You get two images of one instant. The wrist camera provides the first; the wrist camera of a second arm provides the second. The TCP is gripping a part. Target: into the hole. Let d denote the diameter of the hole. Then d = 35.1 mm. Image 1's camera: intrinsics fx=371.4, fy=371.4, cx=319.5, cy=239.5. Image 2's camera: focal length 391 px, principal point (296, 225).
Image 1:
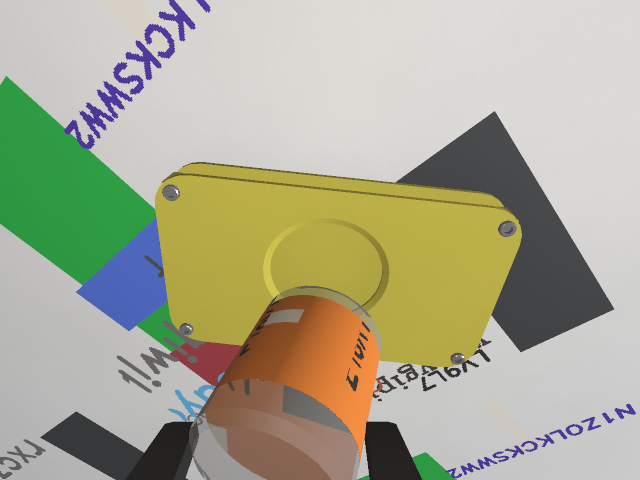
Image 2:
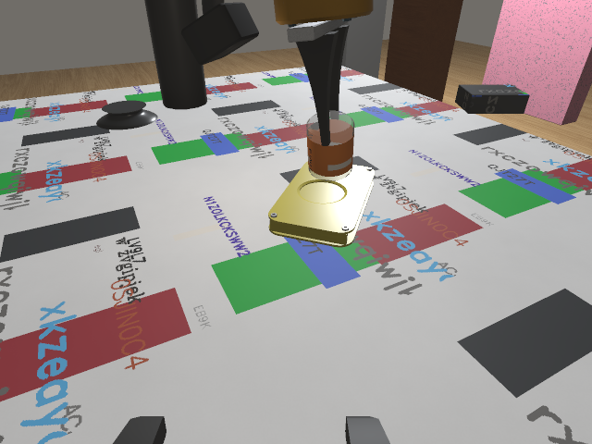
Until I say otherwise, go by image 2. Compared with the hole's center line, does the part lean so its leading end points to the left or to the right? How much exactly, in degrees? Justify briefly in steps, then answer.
Leading end at (330, 169)
30 mm back along its center line: (330, 134)
If it were straight, that would be at (332, 130)
The difference has a component of 1.9 px to the left
At about 1.44 px/mm, that's 1.9 / 1.44 = 1.3 mm
Its rear end leans asin(1.3 / 30) = 2° that way, so its leading end points to the right
Answer: 2° right
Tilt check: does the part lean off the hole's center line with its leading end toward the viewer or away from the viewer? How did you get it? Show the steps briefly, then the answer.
If it were straight, the part would be seen about 64° from end-on
It's seen about 52° from end-on
Its rear end leans 64 - 52 = 12° toward the viewer, so its leading end points away from the viewer
Answer: away
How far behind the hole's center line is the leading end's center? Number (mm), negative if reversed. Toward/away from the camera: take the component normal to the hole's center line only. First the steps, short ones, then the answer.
Image 2: leading end at (330, 169), hole at (322, 190)
Image 1: leading end at (322, 331), hole at (325, 274)
Let g be the gap along the axis, d the offset away from image 2's camera, and s the offset to the right in image 2
s ≈ 5.4 mm
In image 2 it looks 16.3 mm out along the axis: 0.88 g + 0.48 d = 16.3
In image 1 it looks 0.3 mm across the axis (right is positive): 0.98 d + 0.2 s = 0.3
Solving: g = 19.0 mm, d = -0.8 mm
Answer: -0.8
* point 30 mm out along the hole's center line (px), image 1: (320, 345)
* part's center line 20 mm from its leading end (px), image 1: (298, 389)
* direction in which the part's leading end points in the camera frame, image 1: [0.27, -0.46, 0.85]
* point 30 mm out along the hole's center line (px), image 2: (323, 155)
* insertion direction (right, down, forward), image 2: [0.00, 0.83, 0.56]
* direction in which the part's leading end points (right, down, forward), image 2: [0.06, 0.69, 0.72]
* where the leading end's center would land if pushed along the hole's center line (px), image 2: (329, 191)
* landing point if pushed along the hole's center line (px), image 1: (325, 289)
